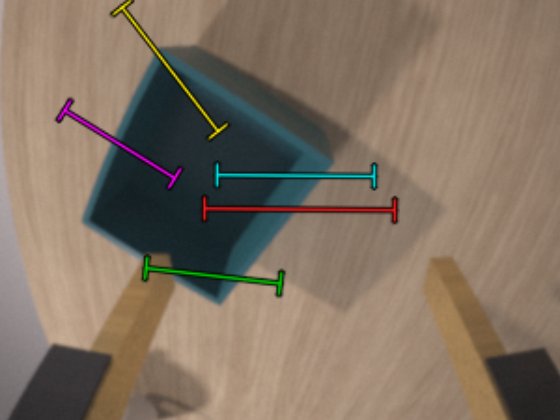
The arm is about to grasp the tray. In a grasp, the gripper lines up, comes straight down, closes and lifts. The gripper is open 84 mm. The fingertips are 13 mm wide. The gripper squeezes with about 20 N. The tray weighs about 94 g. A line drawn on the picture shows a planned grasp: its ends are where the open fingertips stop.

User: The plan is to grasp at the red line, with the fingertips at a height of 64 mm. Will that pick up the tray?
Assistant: No
